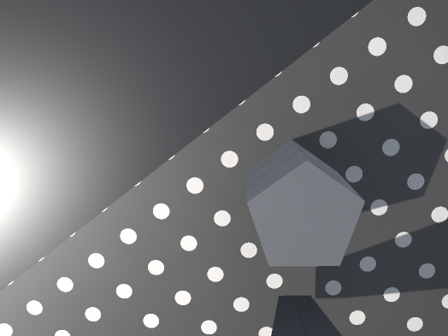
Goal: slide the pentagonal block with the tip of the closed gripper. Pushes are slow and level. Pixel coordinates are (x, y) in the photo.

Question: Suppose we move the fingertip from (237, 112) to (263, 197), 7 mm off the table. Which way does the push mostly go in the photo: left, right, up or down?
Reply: down

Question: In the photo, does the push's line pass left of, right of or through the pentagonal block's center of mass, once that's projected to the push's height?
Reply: Left of it

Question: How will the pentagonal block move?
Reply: It slides, and turns counterclockwise by about 30° (seen from above).
